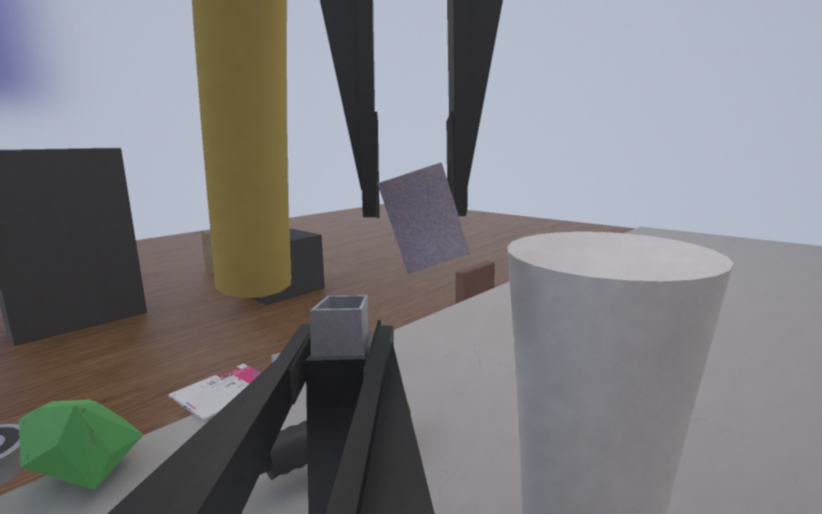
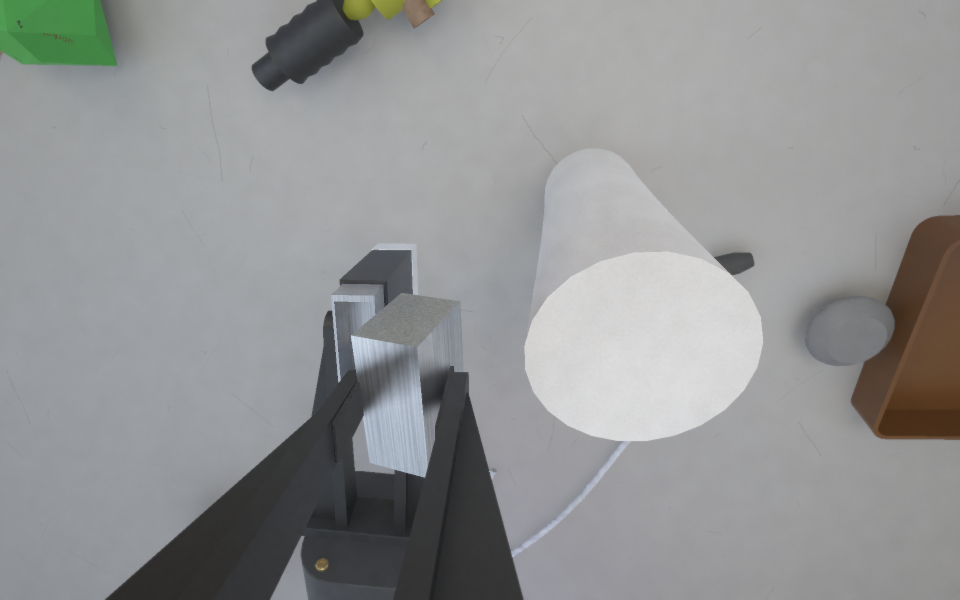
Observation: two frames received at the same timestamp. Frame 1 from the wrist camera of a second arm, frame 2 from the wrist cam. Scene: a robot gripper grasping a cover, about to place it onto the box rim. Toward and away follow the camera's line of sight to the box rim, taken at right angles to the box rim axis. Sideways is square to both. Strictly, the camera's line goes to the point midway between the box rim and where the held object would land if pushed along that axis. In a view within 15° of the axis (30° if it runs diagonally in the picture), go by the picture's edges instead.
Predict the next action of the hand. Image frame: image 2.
Swing the cover's rear end 12 degrees right and 16 degrees toward the camera, pivoting on its leading end. Shift the cover 2.18 cm left and 1.53 cm away from the camera. Then push it straight on.

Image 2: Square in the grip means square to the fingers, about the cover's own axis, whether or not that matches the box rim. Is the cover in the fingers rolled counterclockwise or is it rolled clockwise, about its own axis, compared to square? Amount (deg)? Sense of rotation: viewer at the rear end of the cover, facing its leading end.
1 degree counterclockwise
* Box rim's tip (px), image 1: [342, 301]
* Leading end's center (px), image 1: [431, 253]
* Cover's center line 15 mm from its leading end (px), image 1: [415, 205]
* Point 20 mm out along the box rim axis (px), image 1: [341, 233]
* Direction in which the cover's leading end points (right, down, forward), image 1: [0.31, 0.94, 0.17]
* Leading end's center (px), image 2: [435, 358]
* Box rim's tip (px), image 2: [356, 348]
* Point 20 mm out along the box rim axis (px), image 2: [336, 376]
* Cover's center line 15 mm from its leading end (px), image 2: [410, 387]
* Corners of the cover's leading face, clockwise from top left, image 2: [402, 292], [460, 300], [466, 419], [413, 407]
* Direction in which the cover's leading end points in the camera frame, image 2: [0.35, -0.41, 0.84]
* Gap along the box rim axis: 1.37 cm
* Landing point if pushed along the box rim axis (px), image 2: [441, 339]
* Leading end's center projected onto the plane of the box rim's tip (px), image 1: [431, 298]

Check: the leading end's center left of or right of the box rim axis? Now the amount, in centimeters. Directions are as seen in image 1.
2.64 cm right

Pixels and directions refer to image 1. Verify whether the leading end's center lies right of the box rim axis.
Yes
